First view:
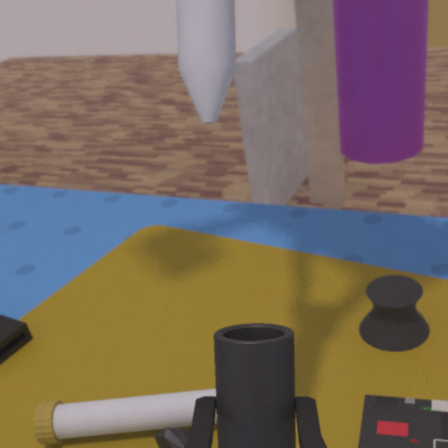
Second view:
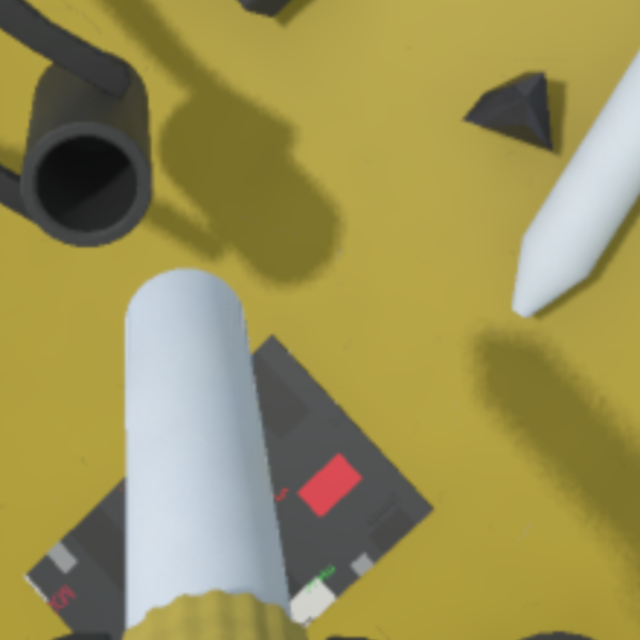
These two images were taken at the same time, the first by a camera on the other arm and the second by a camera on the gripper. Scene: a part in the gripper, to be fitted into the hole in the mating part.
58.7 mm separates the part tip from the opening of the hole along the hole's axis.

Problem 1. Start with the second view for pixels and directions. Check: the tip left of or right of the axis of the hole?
right
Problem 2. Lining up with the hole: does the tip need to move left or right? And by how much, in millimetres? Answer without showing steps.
14 mm left
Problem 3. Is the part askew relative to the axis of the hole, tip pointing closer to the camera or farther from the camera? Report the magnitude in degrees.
1 degree closer
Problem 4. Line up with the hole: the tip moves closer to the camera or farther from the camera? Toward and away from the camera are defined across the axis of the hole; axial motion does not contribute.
farther
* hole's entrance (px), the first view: (253, 332)
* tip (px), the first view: (208, 122)
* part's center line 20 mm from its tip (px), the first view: (207, 48)
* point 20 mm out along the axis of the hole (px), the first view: (252, 262)
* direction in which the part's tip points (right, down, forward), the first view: [0.01, 0.99, 0.16]
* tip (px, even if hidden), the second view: (181, 283)
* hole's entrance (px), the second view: (86, 186)
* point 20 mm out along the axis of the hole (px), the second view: (84, 225)
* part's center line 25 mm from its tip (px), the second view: (187, 356)
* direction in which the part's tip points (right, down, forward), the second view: [-0.07, -0.37, 0.93]
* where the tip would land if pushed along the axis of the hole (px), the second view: (170, 156)
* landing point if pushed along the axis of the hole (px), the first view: (216, 324)
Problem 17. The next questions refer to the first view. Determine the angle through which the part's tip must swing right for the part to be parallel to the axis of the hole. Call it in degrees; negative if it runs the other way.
1
